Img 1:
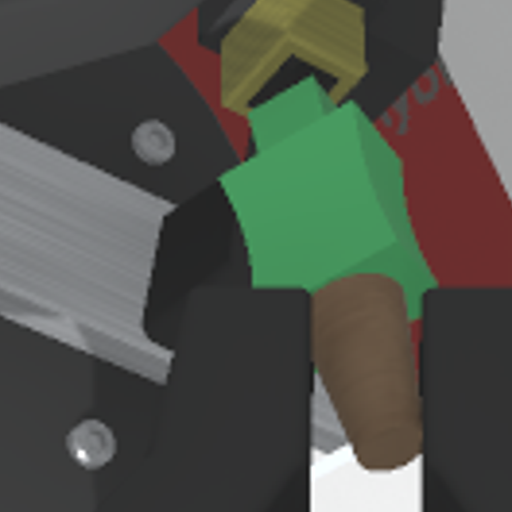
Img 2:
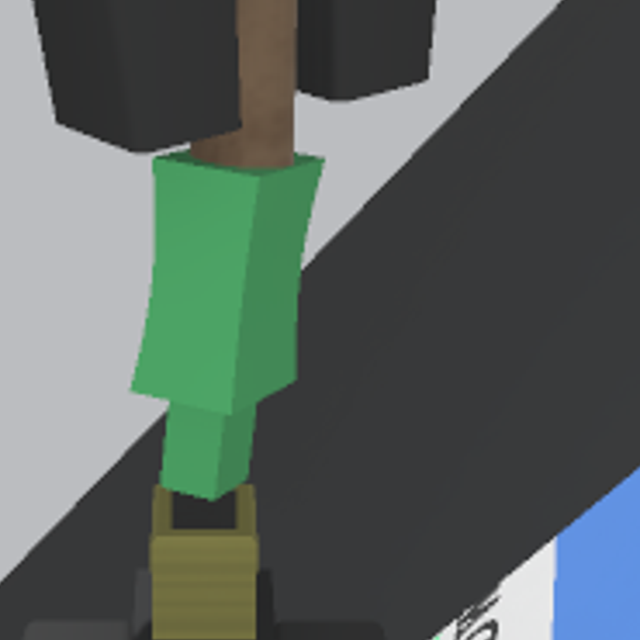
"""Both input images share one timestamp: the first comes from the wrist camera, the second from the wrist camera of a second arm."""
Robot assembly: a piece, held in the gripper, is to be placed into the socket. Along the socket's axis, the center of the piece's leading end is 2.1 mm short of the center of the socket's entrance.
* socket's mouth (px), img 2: [204, 509]
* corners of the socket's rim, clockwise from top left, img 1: [292, 55], [339, 80], [294, 128], [246, 104]
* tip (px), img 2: [204, 484]
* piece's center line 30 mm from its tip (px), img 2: [252, 61]
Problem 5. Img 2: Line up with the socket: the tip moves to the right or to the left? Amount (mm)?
0.0 mm
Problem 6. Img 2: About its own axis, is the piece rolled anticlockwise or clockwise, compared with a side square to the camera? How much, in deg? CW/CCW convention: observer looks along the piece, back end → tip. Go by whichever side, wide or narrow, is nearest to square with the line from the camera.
clockwise, 22°
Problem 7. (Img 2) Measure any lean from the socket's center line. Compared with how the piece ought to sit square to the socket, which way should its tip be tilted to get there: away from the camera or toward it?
Away from the camera
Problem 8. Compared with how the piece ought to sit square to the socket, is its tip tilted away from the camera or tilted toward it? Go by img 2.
Toward it
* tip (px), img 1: [293, 109]
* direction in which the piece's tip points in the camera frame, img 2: [-0.11, 0.91, 0.41]
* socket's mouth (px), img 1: [293, 92]
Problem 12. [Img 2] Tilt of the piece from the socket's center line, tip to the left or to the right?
left
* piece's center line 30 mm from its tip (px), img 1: [369, 372]
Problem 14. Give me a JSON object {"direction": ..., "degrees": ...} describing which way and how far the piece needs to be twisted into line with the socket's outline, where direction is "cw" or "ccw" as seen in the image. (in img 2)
{"direction": "ccw", "degrees": 25}
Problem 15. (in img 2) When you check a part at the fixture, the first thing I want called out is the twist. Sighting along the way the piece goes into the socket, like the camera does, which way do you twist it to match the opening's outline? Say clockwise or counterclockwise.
counterclockwise
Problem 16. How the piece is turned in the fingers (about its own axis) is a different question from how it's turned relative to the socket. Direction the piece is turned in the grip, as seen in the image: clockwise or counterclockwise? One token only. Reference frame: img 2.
counterclockwise
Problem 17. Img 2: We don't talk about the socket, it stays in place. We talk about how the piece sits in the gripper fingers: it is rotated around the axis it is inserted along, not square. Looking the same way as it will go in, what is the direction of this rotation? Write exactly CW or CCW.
CCW
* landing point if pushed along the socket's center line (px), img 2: [204, 509]
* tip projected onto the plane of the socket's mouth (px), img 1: [293, 92]
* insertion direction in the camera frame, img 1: [-0.03, -0.74, 0.67]
